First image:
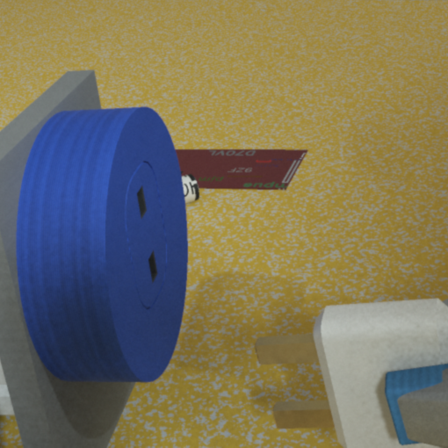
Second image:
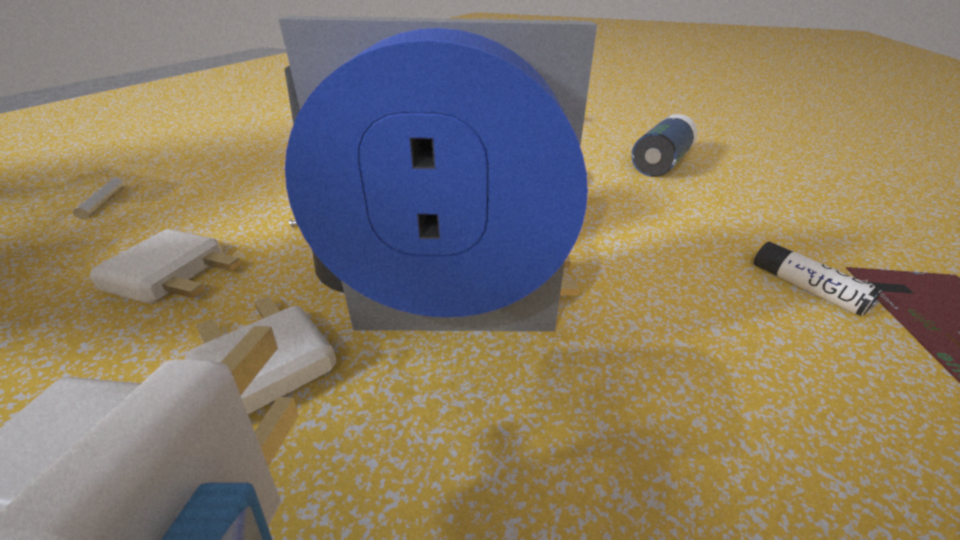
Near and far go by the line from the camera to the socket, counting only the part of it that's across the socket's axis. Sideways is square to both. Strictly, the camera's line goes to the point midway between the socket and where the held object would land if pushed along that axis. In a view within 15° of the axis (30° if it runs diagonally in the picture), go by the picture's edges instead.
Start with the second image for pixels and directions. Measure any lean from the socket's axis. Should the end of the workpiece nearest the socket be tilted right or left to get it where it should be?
left
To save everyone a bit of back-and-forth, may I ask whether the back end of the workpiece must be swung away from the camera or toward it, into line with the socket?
Away
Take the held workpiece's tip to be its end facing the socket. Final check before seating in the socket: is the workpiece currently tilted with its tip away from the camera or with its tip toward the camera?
It is tilted with its tip 4° away from the camera.
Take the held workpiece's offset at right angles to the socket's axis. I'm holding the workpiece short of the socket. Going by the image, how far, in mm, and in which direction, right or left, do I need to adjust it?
15.8 mm, right
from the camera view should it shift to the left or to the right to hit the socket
to the right
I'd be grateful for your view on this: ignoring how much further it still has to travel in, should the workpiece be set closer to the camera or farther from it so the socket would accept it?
closer
